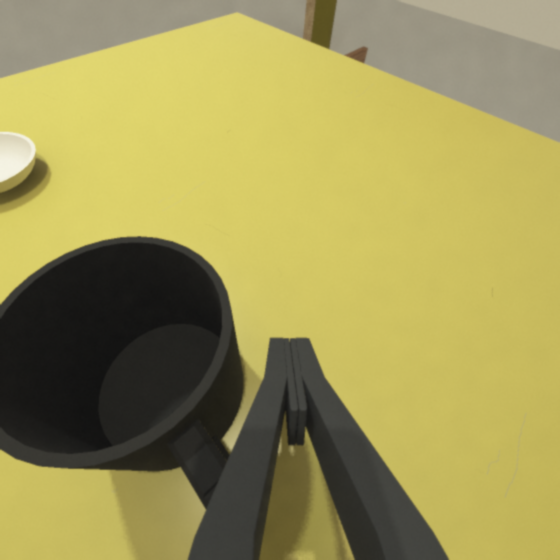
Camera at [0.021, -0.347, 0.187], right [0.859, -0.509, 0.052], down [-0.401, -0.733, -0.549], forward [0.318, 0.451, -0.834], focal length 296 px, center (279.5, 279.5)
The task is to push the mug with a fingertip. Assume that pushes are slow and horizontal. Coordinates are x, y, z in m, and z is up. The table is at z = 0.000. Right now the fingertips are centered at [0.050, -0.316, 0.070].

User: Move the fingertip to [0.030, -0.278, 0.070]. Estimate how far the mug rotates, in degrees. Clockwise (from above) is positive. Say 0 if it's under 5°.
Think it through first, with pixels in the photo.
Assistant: The push goes from [288, 352] to [205, 303].
In the photo, it goes mostly left.
The center of mass is at [159, 377]. Projected to the push's height, it's at [135, 354].
The push's line passes above the center of mass.
Pushing left, above the center of mass, turns it counterclockwise.
Answer: -16

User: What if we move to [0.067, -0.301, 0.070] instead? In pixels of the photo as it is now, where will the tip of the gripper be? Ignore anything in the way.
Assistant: [304, 307]

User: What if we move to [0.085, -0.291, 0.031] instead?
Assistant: [311, 312]

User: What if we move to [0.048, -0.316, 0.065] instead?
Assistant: [282, 360]

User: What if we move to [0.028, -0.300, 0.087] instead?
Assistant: [216, 329]

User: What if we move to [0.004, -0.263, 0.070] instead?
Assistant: [135, 302]

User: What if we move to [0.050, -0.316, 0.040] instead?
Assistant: [284, 374]

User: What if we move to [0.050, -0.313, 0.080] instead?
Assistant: [286, 338]
